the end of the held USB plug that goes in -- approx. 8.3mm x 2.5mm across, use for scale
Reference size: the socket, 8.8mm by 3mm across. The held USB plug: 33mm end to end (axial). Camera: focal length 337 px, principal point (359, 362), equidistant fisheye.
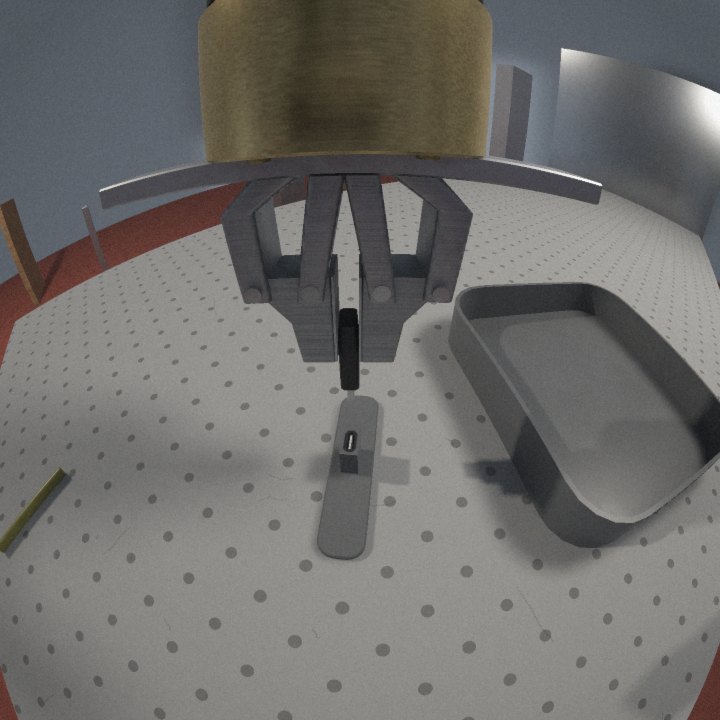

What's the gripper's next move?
Roll the held USB plug 6° clockwise, as seen from its tail end. Shift the held USB plug 1.0 mm left and 5.0 mm to the near side. Then push it straight in.
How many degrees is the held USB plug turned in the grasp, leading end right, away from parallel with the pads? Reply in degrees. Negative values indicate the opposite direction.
1
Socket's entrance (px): (350, 441)
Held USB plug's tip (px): (350, 392)
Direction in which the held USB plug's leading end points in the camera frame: [0.01, 0.75, 0.66]
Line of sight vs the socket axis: 34°
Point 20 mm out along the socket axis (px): (348, 409)
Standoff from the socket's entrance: 23.5 mm
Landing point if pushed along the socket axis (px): (352, 431)
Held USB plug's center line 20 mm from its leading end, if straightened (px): (349, 350)
